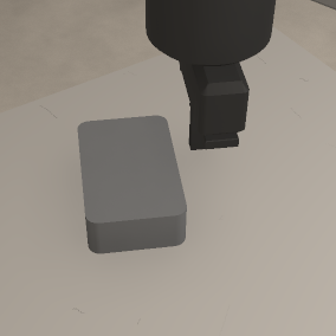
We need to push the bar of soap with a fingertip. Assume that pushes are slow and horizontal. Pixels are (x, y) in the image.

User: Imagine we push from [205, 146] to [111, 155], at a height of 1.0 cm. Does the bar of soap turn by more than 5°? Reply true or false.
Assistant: true
